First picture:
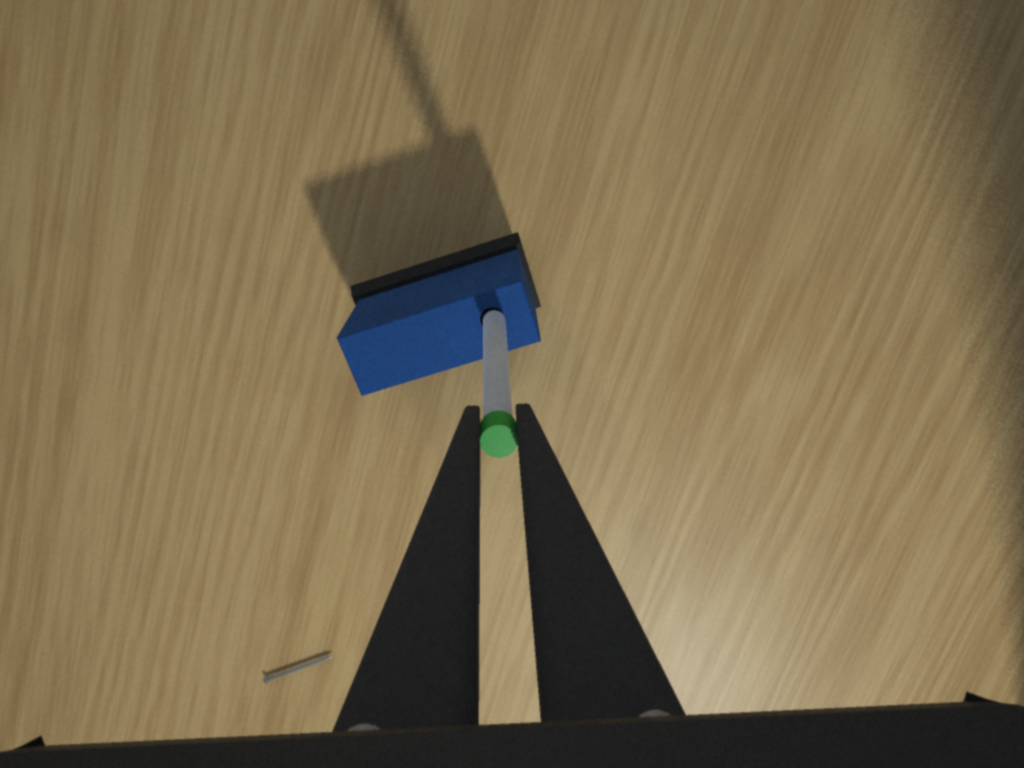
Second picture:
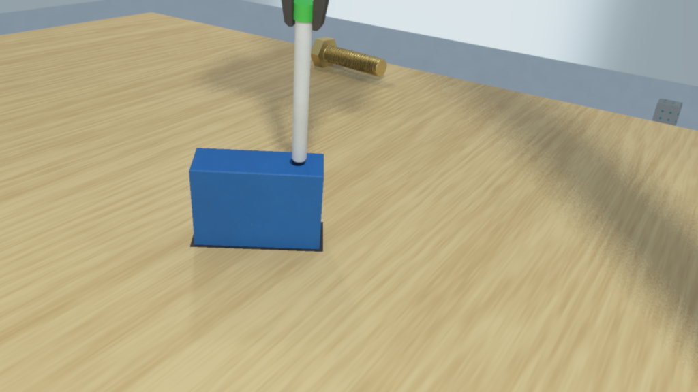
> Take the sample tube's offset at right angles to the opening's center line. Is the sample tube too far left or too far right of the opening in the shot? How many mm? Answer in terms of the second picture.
Right, 0.7 mm
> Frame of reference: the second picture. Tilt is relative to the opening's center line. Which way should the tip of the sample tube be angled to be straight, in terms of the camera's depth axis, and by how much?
Toward the camera, 3.2°
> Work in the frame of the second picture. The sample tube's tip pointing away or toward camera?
away
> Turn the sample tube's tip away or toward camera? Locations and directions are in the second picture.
toward
